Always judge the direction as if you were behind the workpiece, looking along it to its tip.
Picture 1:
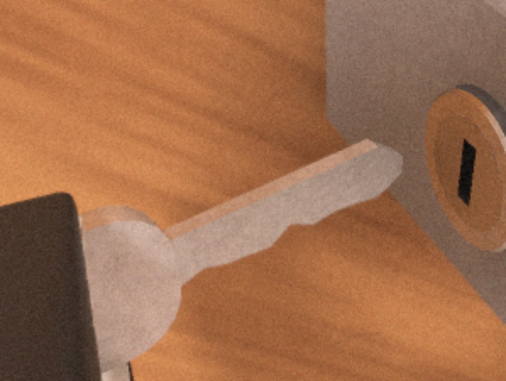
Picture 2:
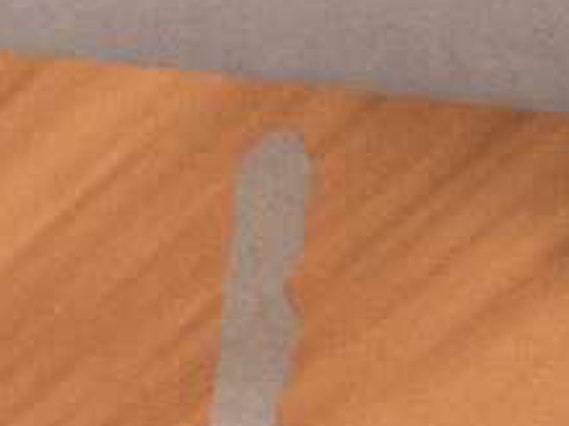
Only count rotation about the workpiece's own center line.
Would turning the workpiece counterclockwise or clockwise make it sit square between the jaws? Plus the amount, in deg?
Clockwise, 7.1°
